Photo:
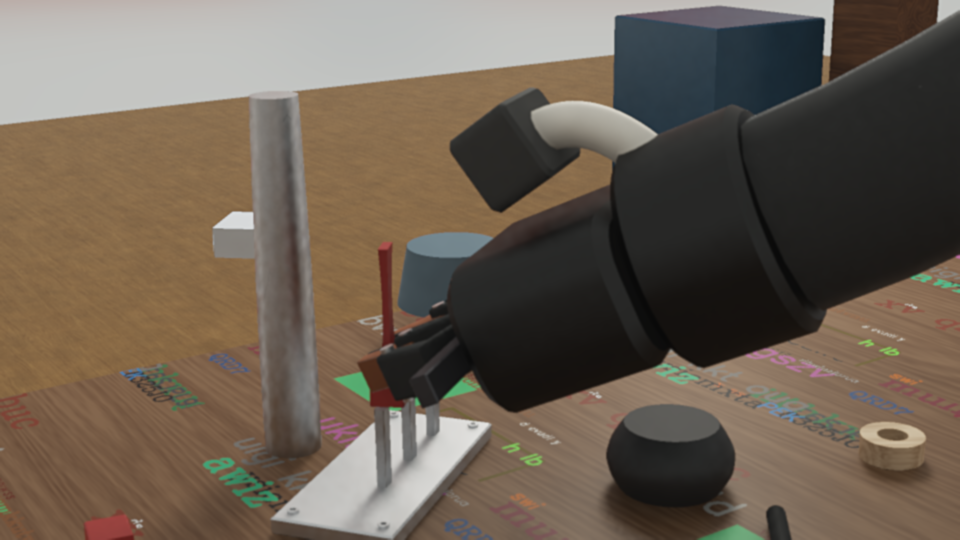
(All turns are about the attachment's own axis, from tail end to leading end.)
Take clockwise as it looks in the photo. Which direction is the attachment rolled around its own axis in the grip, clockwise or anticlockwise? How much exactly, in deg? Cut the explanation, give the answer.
Anticlockwise, 12 degrees
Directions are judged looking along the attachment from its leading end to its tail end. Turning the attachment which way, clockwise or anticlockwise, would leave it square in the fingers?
Anticlockwise
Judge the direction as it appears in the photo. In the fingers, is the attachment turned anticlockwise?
Yes
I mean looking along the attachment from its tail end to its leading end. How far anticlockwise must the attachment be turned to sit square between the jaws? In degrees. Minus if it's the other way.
-12
